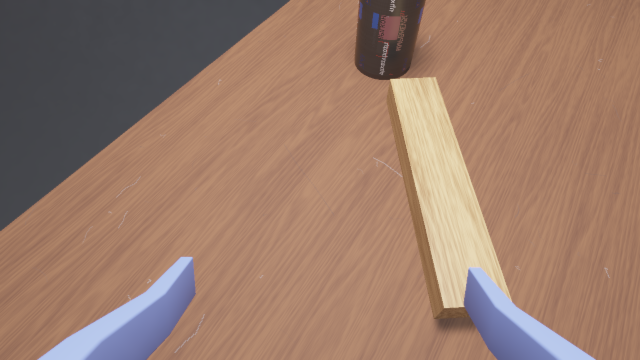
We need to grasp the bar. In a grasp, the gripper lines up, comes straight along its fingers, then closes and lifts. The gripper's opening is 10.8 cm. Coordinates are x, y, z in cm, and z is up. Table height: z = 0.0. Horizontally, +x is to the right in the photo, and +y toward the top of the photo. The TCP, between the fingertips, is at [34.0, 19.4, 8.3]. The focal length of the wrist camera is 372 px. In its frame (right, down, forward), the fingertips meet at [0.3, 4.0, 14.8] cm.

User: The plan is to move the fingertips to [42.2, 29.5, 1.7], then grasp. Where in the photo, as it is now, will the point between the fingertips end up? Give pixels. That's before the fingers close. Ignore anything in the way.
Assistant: [443, 170]

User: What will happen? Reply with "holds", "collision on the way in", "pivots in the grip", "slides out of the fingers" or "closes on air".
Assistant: holds

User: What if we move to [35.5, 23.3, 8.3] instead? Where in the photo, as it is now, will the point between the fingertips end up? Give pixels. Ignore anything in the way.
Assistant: [360, 197]

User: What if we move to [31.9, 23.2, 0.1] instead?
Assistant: [293, 267]

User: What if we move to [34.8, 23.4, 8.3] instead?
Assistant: [345, 196]

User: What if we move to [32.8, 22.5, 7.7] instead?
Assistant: [302, 220]

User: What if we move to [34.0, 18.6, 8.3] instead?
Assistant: [328, 301]

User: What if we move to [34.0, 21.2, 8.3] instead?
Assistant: [328, 240]

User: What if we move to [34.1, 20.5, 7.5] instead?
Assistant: [330, 262]

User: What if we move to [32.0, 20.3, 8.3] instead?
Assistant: [280, 260]
